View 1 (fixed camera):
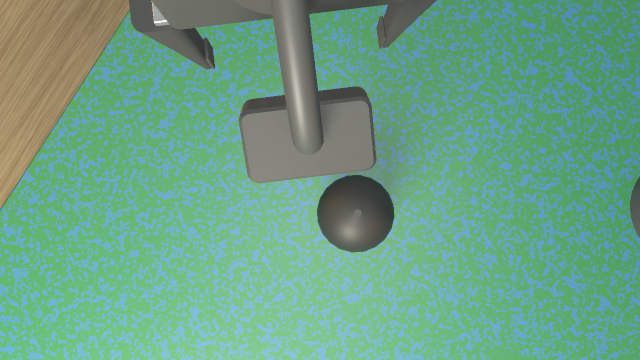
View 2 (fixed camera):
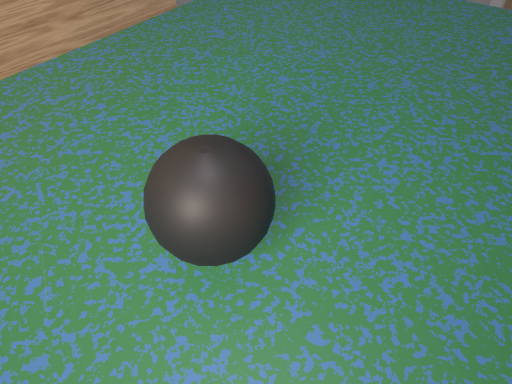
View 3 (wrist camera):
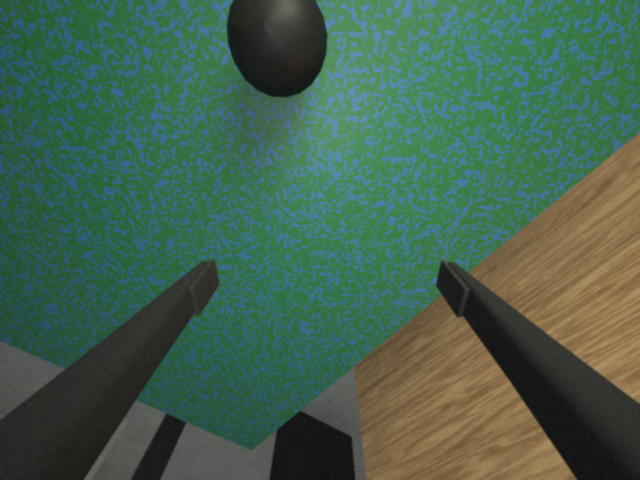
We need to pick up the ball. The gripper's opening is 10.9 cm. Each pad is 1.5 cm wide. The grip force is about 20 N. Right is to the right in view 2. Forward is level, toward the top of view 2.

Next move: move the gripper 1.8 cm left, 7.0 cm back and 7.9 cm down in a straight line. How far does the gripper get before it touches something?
All the way
